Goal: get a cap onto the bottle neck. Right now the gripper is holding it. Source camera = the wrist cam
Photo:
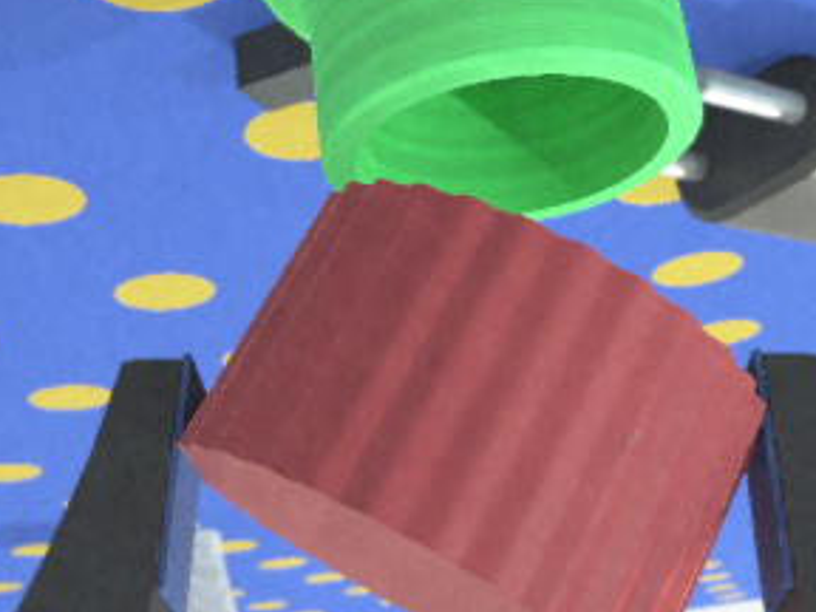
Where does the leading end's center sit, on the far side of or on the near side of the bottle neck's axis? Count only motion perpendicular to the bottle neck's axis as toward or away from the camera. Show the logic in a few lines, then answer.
Leading end at (535, 322), bottle neck at (512, 152)
Gap along the axis ≈ 13.5 mm
Pushed straight on, it lands at (511, 164)
Its miss has a component of 11.5 px to the far side
Scale that way ≈ 5.36 px/mm
Offset = 11.5 / 5.36 = 2.1 mm
=> Far side

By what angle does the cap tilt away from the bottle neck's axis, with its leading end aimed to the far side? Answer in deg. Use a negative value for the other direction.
4

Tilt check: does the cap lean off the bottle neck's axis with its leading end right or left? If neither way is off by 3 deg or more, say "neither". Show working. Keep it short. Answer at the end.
Leading end at (535, 322)
20 mm back along its center line: (411, 560)
If it were straight, that would be at (575, 591)
The difference has a component of 157.3 px left
At about 14.16 px/mm, that's 157.3 / 14.16 = 11.1 mm
Its back end leans asin(11.1 / 20) = 34° that way, so its leading end points right
=> Right

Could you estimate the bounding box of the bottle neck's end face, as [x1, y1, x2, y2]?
[330, 58, 694, 227]

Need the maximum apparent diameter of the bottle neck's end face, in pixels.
369 px

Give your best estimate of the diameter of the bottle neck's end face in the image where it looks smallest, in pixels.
160 px

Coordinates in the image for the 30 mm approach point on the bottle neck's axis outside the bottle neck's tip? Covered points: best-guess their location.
(570, 536)

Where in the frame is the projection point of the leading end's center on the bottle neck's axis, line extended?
(536, 313)

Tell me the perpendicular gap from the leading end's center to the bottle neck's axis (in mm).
2.2 mm
